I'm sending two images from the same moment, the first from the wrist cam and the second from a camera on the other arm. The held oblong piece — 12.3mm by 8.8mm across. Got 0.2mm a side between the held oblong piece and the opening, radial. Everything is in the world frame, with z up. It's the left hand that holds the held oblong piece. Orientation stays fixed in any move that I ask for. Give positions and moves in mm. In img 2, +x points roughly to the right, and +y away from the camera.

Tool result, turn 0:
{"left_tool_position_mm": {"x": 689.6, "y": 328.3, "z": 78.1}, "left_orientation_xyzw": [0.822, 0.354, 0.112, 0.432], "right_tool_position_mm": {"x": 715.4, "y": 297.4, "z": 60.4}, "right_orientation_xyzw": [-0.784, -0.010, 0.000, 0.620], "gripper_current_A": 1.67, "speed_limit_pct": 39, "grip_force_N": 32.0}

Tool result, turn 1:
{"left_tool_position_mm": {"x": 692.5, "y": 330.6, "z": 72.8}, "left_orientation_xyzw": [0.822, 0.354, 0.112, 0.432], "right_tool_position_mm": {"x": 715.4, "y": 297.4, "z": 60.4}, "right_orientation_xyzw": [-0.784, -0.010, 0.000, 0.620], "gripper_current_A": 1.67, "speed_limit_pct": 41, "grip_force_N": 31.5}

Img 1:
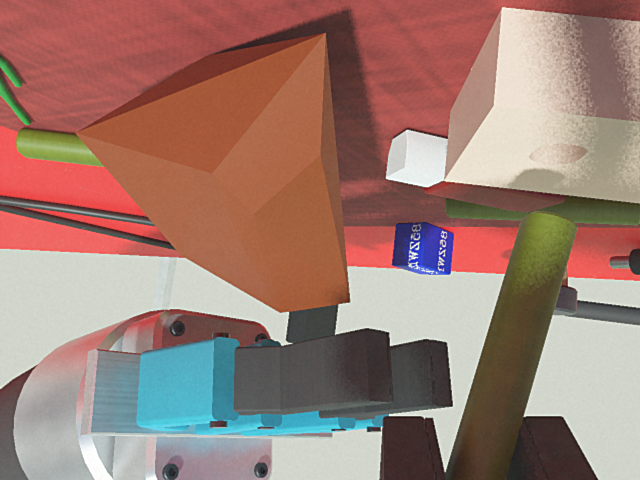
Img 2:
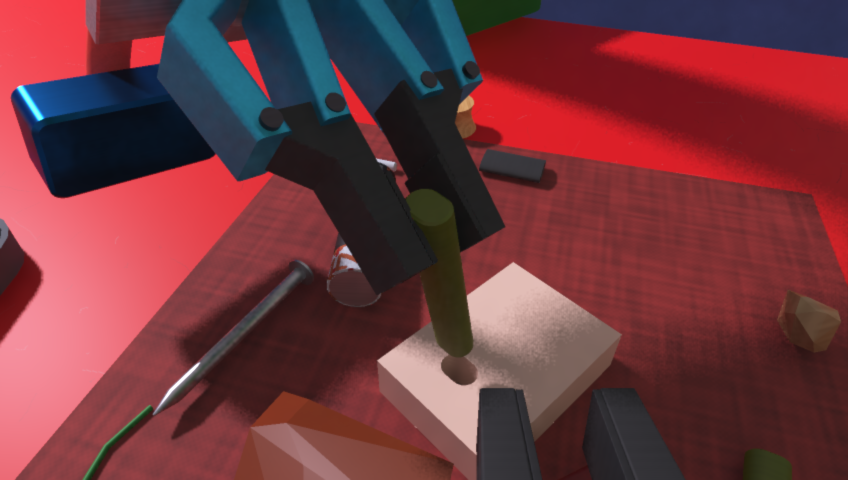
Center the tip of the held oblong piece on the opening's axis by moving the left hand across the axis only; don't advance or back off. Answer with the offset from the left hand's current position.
{"x": 2.0, "y": -0.4, "z": 0.0}

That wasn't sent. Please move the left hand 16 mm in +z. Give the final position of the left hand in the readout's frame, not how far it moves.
{"x": 692.5, "y": 330.6, "z": 88.8}
